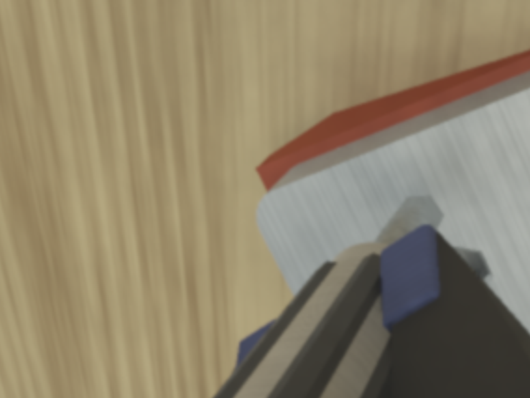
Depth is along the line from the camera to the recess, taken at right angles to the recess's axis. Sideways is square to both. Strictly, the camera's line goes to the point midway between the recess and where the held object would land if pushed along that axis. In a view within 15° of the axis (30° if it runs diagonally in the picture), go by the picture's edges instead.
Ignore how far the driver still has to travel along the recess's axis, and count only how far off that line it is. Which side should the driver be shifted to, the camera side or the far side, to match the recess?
The far side, 11 mm.
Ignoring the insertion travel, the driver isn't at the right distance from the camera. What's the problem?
It's too close to the camera.
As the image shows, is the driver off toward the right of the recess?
No
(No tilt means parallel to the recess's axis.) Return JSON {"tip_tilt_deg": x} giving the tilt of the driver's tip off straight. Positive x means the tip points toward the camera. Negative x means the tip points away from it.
{"tip_tilt_deg": -7}
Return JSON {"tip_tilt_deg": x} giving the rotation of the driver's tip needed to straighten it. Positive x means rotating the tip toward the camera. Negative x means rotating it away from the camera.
{"tip_tilt_deg": 7}
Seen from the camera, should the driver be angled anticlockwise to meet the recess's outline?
No
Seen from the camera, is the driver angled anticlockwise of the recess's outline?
Yes
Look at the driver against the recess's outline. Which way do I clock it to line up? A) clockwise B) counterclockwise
A
